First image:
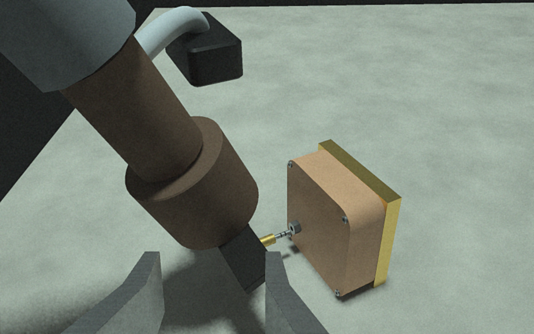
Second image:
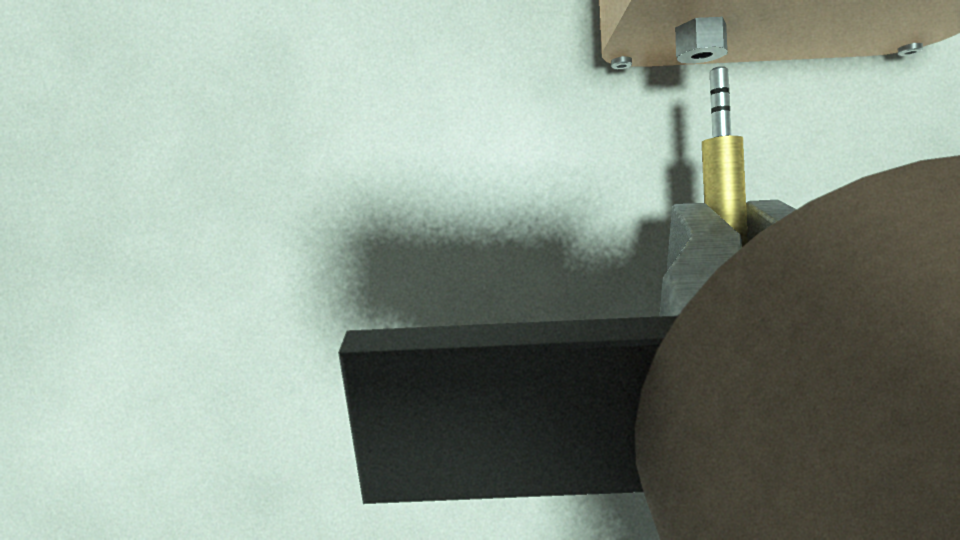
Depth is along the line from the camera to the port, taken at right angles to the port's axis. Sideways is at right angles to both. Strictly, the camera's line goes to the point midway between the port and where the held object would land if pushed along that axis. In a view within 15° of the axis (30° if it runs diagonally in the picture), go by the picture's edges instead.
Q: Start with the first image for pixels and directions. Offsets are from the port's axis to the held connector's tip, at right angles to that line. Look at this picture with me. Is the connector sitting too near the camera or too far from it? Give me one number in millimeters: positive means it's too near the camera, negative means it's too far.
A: +2.6 mm

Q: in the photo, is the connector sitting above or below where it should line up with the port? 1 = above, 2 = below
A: 2

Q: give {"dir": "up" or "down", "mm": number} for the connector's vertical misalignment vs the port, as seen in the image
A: {"dir": "down", "mm": 1.6}

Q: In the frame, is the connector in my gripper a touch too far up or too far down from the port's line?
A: down
